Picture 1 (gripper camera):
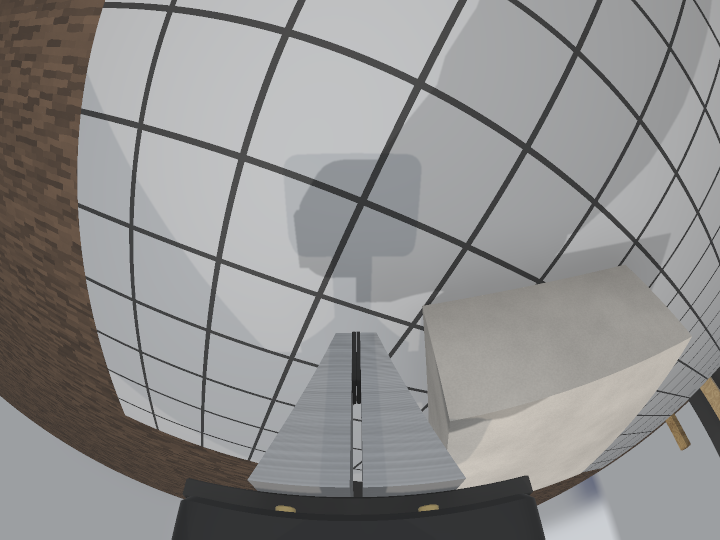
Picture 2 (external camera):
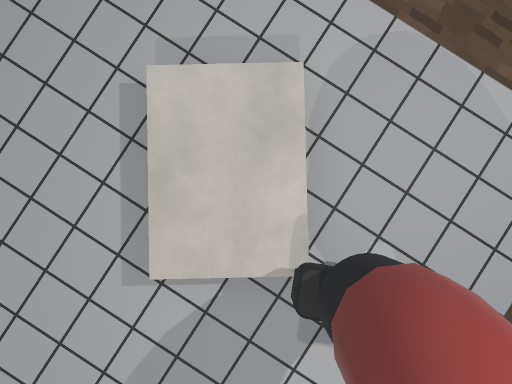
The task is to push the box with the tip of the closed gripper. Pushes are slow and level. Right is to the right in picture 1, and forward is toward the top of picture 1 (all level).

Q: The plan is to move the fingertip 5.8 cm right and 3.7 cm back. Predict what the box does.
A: It slides, and turns clockwise by about 10° (seen from above).

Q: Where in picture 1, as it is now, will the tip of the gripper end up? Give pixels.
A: (470, 389)

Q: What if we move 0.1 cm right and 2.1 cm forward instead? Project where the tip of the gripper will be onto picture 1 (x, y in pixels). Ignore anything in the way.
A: (358, 303)

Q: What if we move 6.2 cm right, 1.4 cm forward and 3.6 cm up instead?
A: (546, 383)

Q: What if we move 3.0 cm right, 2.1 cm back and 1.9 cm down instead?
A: (417, 345)
